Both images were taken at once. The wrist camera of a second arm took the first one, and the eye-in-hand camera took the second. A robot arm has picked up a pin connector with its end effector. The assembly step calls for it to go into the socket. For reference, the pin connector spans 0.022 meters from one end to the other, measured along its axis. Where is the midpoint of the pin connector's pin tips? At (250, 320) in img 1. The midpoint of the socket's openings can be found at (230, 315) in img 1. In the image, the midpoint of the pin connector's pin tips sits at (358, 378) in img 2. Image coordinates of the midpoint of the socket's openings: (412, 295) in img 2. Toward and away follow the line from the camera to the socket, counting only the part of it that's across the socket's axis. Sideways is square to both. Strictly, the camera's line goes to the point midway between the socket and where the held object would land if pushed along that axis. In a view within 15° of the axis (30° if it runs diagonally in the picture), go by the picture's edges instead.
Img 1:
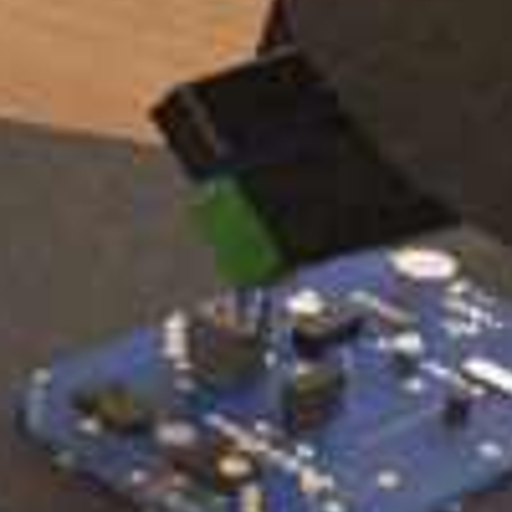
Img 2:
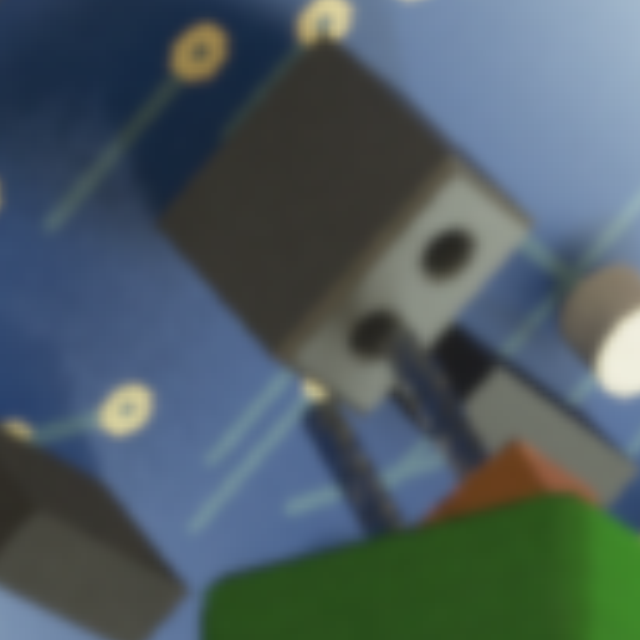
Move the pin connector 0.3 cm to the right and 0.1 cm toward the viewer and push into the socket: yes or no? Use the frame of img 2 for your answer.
No. Swing the pin connector's rear end 9° to the right, pivoting on its tip. Then make that move, and slide it straight in.
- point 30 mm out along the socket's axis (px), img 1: (252, 97)
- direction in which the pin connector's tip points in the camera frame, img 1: [-0.09, 0.84, 0.54]
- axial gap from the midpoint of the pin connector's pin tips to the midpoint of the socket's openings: 0.1 cm
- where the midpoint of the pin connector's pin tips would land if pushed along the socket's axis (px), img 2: (350, 369)
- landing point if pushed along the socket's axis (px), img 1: (249, 324)
